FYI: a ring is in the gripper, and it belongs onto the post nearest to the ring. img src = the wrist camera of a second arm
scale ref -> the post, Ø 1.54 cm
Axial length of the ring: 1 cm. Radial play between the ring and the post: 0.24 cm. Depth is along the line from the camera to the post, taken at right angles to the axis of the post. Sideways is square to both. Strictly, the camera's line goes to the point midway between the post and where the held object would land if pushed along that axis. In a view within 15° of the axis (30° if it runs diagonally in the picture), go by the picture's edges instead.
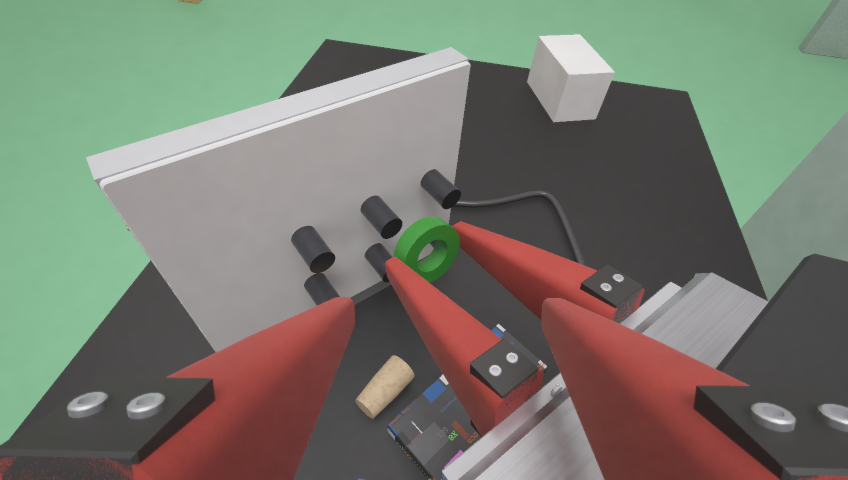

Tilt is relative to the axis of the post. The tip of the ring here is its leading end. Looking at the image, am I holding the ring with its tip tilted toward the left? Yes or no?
Yes

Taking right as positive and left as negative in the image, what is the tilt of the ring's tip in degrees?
-6°

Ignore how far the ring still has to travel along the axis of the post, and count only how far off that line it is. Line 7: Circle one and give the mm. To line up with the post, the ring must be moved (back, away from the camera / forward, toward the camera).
Back, away from the camera, 7 mm

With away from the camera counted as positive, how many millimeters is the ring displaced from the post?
-7 mm

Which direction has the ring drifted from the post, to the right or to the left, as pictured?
It has drifted to the right.

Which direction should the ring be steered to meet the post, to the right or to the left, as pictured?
It should be steered to the left.

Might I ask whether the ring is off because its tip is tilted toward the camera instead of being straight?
No

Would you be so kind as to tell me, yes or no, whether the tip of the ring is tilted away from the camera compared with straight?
Yes

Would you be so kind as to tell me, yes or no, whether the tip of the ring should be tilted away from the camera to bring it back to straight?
No
